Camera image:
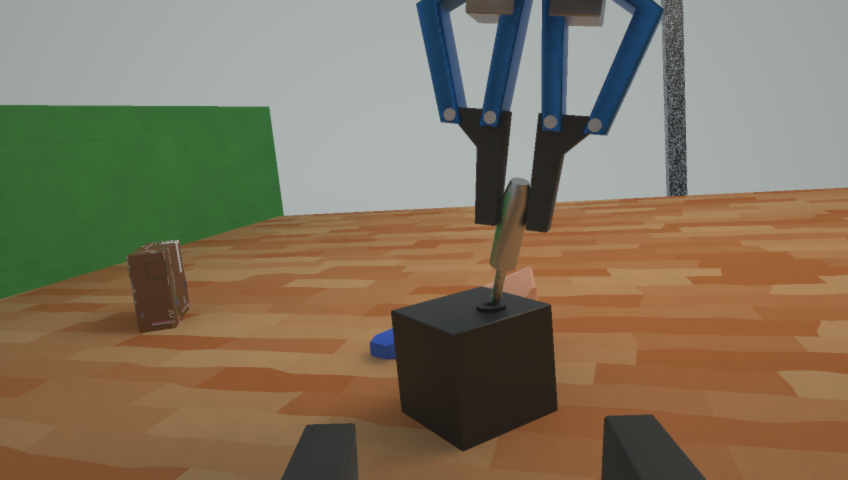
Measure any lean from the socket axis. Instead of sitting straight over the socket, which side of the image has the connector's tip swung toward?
Left
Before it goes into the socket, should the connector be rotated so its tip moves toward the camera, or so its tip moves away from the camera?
It should be rotated so its tip moves toward the camera.
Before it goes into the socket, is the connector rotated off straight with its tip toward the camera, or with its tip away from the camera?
It's rotated with its tip away from the camera.
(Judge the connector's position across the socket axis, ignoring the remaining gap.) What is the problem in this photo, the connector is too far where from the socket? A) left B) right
B
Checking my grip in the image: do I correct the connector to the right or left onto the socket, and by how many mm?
Left, 2 mm
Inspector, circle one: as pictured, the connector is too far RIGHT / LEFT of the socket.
Right
